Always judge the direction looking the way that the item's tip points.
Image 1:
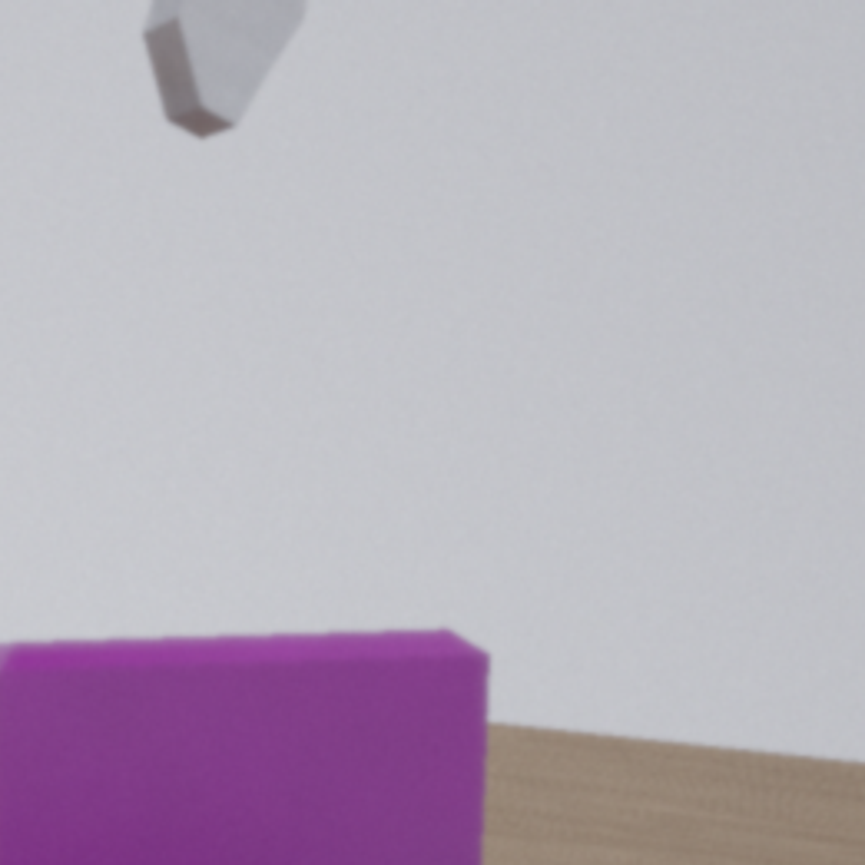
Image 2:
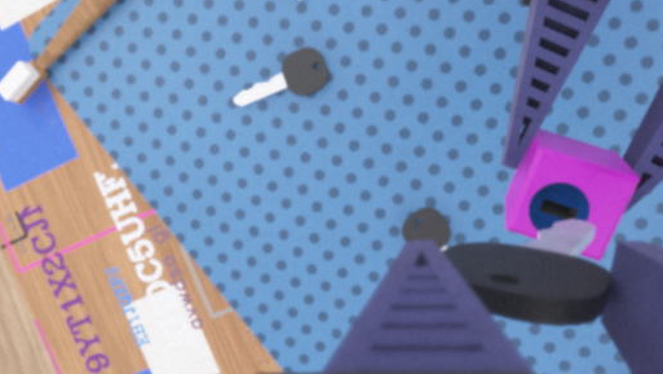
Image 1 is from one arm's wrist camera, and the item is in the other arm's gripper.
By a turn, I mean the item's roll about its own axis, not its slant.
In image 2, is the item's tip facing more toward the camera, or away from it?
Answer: Away

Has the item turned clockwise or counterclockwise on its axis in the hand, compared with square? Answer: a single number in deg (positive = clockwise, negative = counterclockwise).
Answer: +3
